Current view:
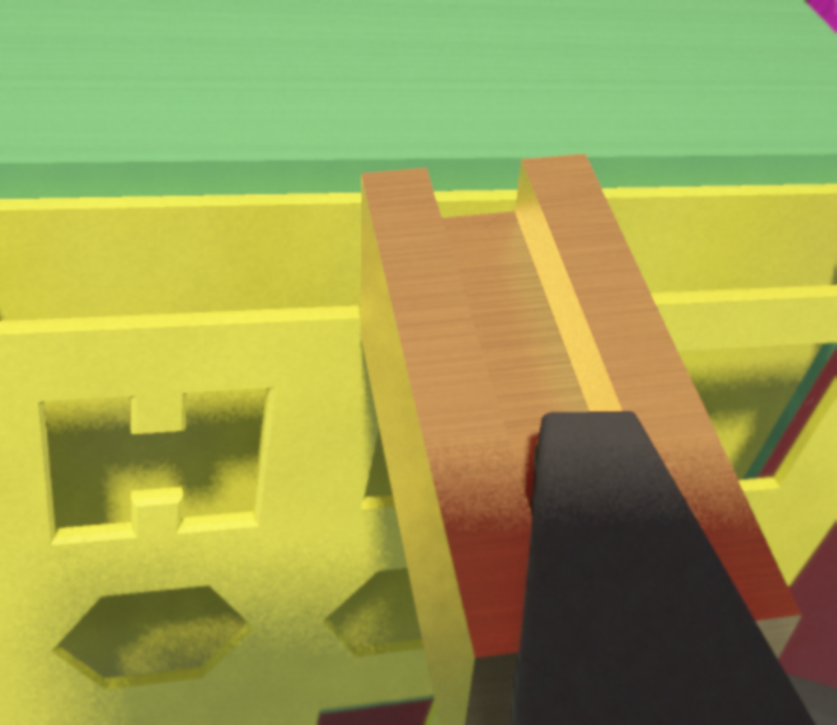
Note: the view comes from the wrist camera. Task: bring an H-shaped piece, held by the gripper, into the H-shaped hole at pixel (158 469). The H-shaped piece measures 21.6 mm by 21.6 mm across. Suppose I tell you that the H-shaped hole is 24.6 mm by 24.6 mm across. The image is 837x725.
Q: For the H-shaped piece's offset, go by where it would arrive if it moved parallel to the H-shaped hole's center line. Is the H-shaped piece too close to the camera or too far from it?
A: Too close
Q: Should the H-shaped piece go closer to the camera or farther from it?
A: Farther
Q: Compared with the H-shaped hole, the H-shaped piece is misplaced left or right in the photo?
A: Right
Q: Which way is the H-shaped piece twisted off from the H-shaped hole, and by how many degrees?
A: Counterclockwise, 8°
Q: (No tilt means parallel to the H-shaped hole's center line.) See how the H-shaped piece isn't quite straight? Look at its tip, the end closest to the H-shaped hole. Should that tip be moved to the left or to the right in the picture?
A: Left
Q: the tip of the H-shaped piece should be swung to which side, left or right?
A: left
